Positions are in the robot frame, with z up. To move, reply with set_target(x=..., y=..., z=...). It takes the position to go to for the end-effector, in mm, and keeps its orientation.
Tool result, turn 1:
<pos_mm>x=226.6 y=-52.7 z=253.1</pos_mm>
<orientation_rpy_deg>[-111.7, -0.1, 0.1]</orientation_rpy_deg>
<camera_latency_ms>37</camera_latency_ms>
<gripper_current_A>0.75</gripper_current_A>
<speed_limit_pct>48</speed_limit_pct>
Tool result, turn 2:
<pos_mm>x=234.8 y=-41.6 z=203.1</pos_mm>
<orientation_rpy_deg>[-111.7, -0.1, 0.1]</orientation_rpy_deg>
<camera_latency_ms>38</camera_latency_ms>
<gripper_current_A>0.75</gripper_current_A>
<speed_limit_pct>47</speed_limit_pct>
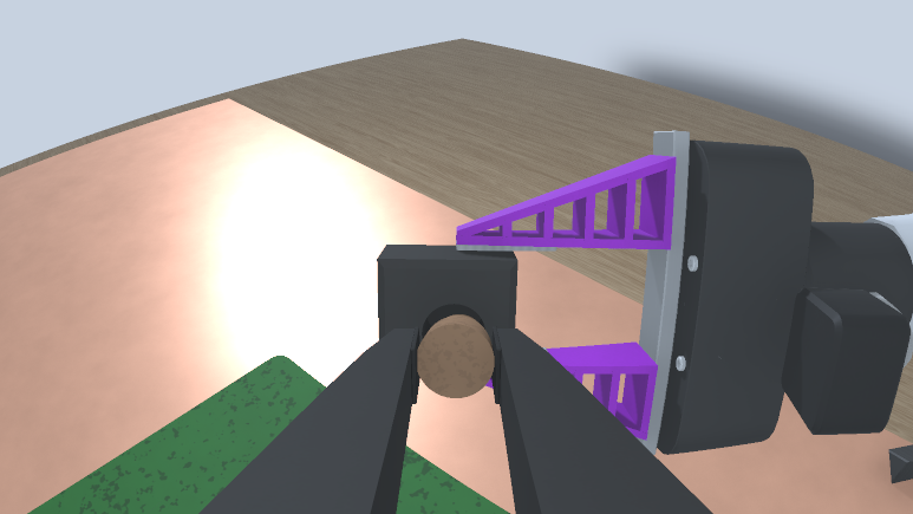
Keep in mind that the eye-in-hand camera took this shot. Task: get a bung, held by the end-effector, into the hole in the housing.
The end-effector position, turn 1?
x=226.6 y=-52.7 z=253.1
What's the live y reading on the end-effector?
-41.6 mm
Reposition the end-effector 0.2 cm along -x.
set_target(x=232.8, y=-41.6, z=203.1)
